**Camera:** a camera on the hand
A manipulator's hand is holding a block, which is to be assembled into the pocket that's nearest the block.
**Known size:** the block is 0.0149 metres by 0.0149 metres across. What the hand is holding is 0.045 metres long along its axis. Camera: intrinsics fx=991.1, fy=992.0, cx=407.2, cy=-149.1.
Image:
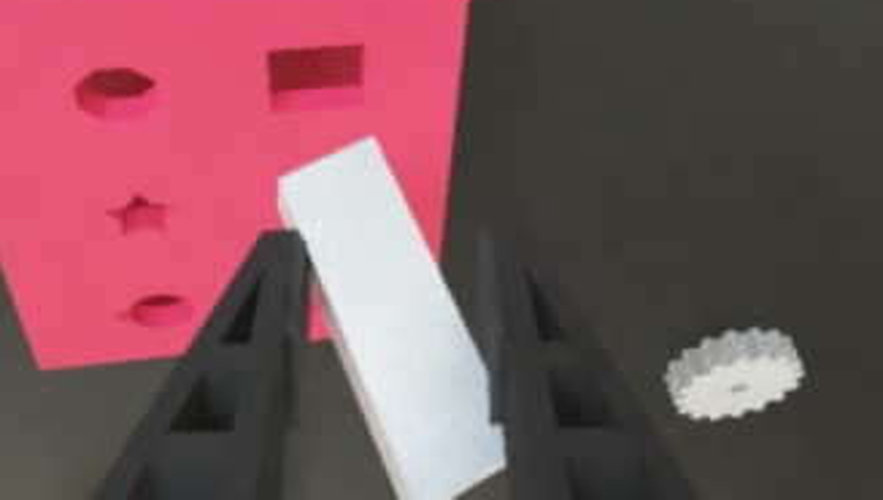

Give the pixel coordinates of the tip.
(323, 169)
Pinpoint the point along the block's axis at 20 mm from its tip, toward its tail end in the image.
(381, 298)
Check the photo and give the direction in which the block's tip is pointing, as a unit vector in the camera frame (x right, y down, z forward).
[-0.45, -0.76, 0.47]
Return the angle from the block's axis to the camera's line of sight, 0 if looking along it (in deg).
75
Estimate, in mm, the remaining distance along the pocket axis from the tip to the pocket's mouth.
16 mm
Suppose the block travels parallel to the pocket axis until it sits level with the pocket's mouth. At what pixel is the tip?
(316, 88)
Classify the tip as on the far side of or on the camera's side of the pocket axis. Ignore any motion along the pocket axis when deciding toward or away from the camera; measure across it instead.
far side
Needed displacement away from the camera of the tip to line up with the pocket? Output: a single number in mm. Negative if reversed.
-2
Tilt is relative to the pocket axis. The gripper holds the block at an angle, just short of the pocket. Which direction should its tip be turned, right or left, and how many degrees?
Right, 20 degrees
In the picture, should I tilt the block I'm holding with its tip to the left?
No
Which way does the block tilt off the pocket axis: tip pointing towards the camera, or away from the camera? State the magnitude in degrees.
20° towards
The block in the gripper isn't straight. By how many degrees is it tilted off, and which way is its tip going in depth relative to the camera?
20°, tip toward the camera
